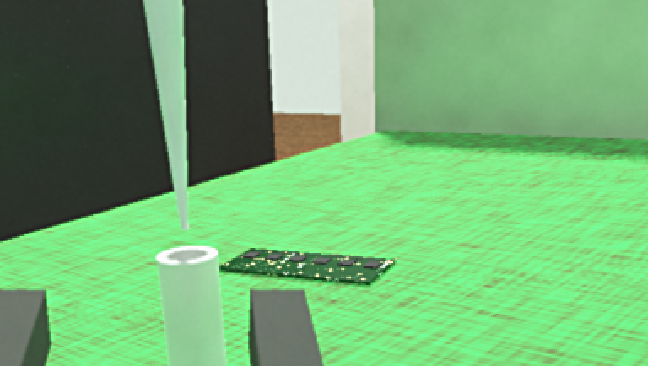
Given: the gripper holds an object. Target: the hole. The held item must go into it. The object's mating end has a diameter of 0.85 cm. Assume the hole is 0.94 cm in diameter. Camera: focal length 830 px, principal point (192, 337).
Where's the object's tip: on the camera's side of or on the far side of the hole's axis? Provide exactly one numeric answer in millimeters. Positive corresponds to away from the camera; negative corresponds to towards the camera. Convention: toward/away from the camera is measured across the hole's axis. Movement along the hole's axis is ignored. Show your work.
Tip at (184, 229), hole at (186, 254)
Gap along the axis ≈ 5.9 mm
Pushed straight in, it lands at (187, 255)
Its miss has a component of 0.3 px towards the camera
Scale that way ≈ 1.24 px/mm
Offset = 0.3 / 1.24 = 0.2 mm
Answer: -0.2
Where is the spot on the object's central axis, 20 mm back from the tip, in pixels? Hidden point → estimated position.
(176, 136)
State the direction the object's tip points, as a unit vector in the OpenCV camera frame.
[0.09, 0.93, 0.37]
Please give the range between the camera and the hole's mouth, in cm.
18.5 cm
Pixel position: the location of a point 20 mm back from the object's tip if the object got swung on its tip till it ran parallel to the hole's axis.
(175, 136)
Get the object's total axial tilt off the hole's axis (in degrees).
0
